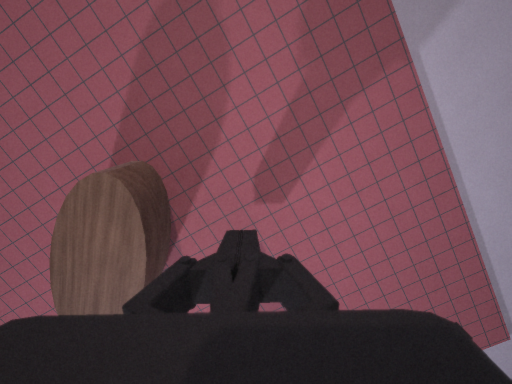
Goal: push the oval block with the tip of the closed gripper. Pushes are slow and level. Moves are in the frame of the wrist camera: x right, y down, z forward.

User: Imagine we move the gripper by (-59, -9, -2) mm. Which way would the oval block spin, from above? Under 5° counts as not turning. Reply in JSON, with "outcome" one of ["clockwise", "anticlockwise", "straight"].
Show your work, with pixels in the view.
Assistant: The push goes from (242, 243) to (134, 227).
In the view, it goes mostly left.
The center of mass is at (117, 254). Projected to the push's height, it's at (121, 250).
The push's line passes above the center of mass.
Pushing left, above the center of mass, turns it counterclockwise.
Answer: {"outcome": "anticlockwise"}

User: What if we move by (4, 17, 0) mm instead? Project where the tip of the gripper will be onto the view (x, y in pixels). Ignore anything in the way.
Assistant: (249, 273)
